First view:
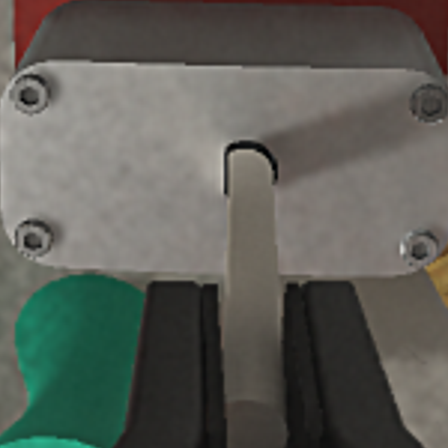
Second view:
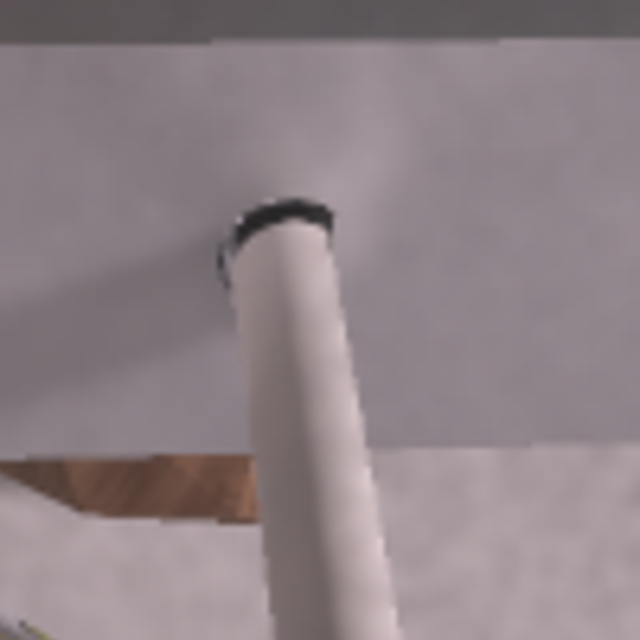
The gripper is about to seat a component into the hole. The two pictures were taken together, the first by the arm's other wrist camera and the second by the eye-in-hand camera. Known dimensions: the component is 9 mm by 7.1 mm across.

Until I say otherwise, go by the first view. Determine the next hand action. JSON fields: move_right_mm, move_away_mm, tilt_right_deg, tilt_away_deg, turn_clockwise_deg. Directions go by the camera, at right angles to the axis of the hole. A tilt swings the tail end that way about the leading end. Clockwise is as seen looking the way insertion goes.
{"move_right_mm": 0.1, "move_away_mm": 0.1, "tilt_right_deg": 0, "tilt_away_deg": 0, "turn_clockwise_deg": 0}
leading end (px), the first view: [244, 175]
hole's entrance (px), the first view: [245, 171]
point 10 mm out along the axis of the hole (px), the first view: [245, 194]
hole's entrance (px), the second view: [288, 259]
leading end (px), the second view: [291, 273]
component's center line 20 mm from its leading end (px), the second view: [315, 430]
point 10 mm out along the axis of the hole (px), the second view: [299, 332]
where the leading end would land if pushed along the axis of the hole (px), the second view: [289, 260]
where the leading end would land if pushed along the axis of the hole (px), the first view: [244, 170]
